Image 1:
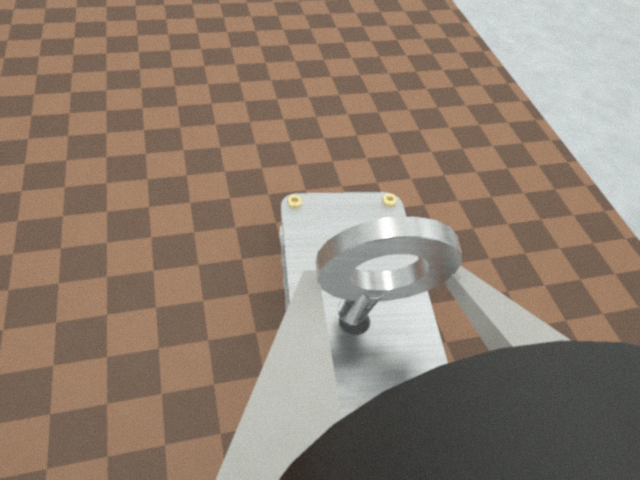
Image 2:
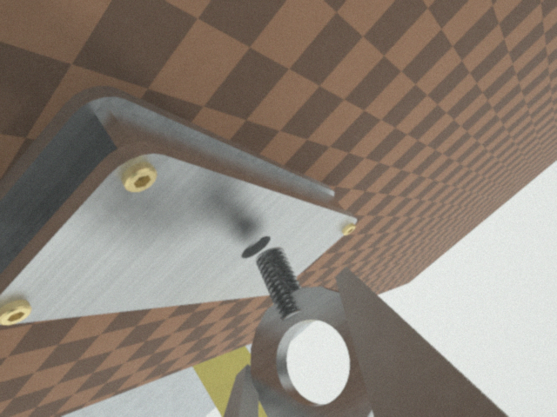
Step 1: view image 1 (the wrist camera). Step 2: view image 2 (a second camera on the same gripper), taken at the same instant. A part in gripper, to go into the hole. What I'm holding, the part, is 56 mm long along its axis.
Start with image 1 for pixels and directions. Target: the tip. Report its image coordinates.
(350, 311)
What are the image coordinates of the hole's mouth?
(354, 320)
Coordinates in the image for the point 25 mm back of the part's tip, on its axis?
(375, 279)
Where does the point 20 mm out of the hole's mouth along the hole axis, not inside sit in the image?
(363, 287)
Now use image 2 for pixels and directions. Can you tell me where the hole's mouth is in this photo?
(256, 247)
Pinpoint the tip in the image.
(269, 255)
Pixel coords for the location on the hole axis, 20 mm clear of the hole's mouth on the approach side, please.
(292, 298)
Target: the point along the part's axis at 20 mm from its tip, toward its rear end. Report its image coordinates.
(294, 312)
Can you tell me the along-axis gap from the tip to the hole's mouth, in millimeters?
4.5
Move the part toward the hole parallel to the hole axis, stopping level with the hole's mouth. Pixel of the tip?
(261, 243)
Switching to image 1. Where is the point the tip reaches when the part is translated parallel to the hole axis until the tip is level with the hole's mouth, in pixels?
(349, 319)
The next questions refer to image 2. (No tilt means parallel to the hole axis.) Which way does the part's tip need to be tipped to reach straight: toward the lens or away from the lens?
Toward the lens, by 6°.
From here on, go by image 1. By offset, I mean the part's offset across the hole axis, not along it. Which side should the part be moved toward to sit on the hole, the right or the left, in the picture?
right
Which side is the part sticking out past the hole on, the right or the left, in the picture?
left
